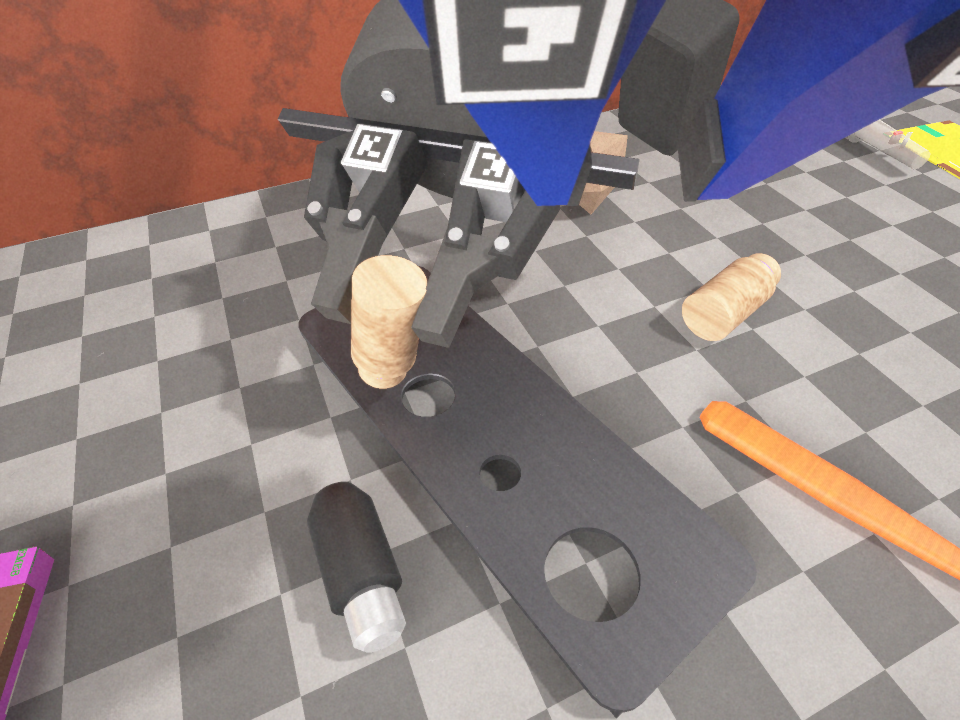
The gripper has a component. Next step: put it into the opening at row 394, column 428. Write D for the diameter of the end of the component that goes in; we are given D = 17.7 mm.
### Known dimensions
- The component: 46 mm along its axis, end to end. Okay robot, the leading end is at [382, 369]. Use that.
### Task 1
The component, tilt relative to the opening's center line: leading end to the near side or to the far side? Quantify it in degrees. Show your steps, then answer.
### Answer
If it were straight, the component would be seen about 43° from end-on
It's seen about 36° from end-on
Its back end leans 43 - 36 = 7° to the near side, so its leading end points to the far side
Final answer: far side, 7°
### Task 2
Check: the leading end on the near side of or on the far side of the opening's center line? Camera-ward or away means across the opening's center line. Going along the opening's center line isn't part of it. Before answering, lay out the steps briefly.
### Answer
Leading end at [382, 369], opening at [428, 394]
Gap along the axis ≈ 11.7 mm
Pushed straight in, it lands at [387, 389]
Its miss has a component of 12.2 px to the far side
Scale that way ≈ 2.02 px/mm
Offset = 12.2 / 2.02 = 6.0 mm
Final answer: far side
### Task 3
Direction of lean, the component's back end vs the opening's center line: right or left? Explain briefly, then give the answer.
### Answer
Leading end at [382, 369]
30 mm back along its center line: [387, 315]
If it were straight, that would be at [369, 309]
The difference has a component of 16.6 px right
At about 3.09 px/mm, that's 16.6 / 3.09 = 5.4 mm
Its back end leans asin(5.4 / 30) = 10° that way, so its leading end points left
Final answer: right
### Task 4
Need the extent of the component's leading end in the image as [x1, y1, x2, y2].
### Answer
[359, 351, 405, 388]
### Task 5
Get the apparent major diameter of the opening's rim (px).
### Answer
53 px
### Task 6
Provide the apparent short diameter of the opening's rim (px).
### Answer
41 px
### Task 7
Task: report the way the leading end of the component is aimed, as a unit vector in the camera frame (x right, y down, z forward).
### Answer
[-0.19, 0.61, 0.77]
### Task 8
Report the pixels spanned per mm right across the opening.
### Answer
2.6
